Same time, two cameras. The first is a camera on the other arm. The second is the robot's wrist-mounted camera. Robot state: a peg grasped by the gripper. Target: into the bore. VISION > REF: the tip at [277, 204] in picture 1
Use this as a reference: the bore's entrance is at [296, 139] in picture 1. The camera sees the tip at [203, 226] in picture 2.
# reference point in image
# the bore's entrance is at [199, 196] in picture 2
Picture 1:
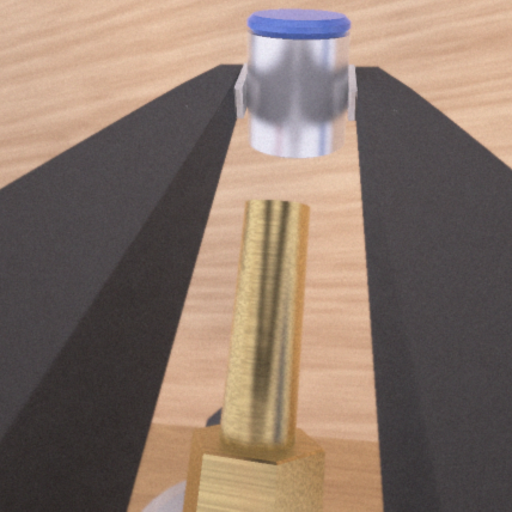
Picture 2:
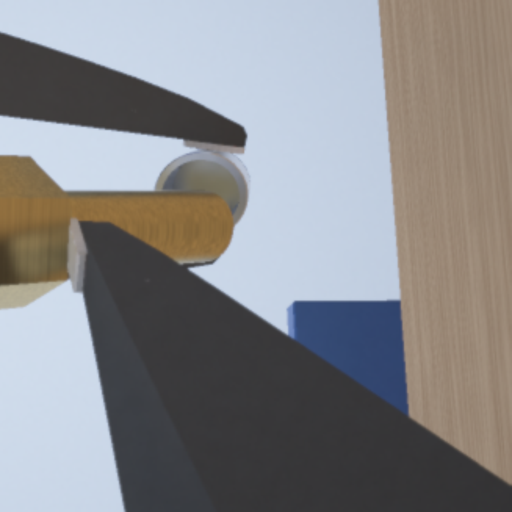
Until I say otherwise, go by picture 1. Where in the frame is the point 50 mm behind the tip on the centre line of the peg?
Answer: [259, 409]

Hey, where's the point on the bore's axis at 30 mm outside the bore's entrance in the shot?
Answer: [293, 239]

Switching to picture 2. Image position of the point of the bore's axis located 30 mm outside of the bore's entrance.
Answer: [188, 209]

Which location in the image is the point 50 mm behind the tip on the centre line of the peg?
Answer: [50, 231]

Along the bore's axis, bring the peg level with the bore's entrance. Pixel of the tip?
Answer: [209, 215]

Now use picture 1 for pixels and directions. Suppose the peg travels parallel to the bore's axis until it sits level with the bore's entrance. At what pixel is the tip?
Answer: [278, 134]

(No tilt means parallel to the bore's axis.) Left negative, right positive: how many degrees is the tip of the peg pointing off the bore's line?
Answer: 4°

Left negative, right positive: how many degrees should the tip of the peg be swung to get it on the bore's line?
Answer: -4°

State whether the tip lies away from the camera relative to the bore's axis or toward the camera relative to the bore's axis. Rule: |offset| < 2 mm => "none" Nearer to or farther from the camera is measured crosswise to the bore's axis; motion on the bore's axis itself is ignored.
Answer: Away

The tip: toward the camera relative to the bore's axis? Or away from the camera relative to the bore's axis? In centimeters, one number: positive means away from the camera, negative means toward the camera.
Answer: 0.41

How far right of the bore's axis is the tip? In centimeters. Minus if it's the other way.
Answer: -0.47

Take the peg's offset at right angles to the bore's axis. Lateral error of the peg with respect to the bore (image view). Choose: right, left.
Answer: Left

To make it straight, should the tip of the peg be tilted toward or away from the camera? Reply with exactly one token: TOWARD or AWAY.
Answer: TOWARD

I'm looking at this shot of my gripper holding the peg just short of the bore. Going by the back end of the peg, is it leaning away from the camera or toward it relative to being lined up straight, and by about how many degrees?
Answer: Toward the camera, 36°
